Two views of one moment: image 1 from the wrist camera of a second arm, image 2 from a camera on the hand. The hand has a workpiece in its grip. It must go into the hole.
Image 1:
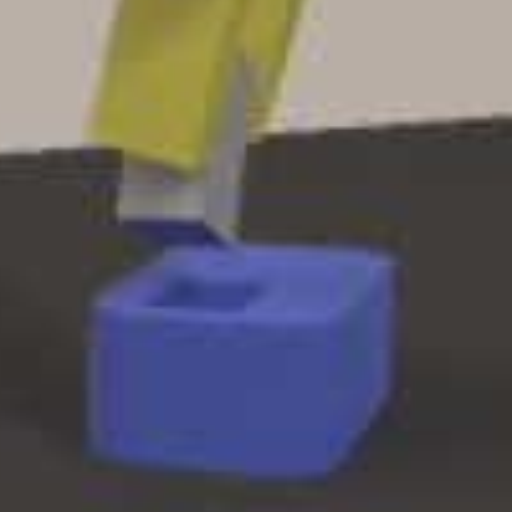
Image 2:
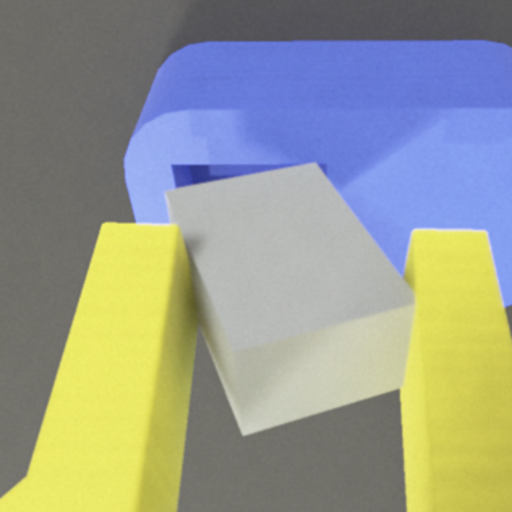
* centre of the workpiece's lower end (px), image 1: (176, 233)
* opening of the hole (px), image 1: (206, 295)
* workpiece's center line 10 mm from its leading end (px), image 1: (182, 176)
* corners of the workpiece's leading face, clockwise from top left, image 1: (117, 216), (201, 219), (234, 248), (154, 245)
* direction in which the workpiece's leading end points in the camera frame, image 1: [-0.14, 0.98, -0.14]
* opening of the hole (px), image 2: (253, 208)
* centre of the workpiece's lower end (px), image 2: (245, 218)
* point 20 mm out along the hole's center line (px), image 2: (243, 287)
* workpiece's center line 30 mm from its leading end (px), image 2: (319, 351)
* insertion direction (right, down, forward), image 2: [-0.01, -0.71, 0.70]
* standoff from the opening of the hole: 10.5 mm
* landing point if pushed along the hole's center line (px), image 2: (251, 179)
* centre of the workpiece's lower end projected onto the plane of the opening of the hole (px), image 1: (175, 293)
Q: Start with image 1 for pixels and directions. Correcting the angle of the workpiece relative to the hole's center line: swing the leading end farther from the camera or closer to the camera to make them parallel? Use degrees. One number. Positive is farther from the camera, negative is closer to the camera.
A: 21
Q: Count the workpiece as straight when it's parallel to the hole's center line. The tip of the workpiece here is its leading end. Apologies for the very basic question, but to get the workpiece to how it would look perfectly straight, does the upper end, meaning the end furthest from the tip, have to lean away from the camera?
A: No
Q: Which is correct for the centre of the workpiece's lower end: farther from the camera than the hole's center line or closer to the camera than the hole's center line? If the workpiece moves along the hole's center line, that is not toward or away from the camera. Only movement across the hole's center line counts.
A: farther
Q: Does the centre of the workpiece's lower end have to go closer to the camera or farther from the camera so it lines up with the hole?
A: closer
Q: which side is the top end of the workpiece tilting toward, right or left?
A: right
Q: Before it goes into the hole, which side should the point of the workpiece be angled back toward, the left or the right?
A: It should be angled back toward the right.
